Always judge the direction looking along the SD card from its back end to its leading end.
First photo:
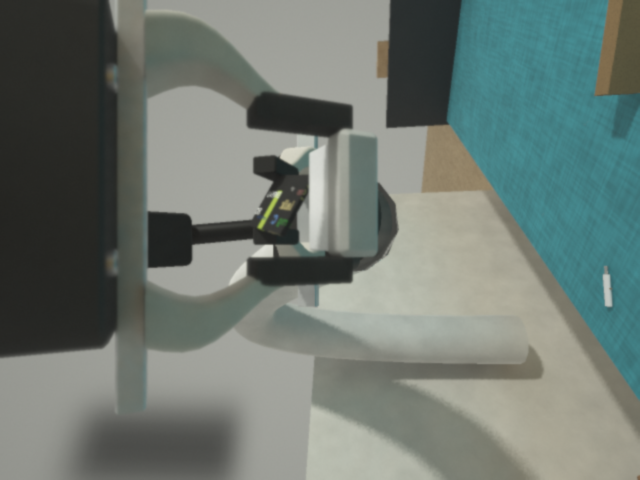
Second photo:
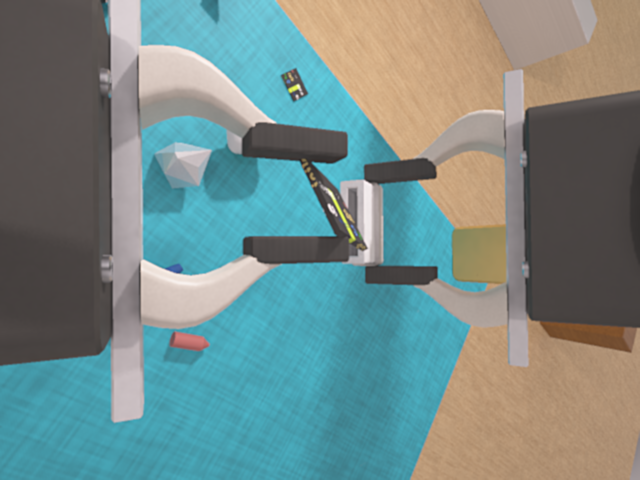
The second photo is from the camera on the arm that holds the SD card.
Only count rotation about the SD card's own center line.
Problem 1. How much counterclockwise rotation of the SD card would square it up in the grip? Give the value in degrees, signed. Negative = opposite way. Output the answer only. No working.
-28
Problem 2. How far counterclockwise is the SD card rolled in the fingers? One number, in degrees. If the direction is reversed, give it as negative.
28
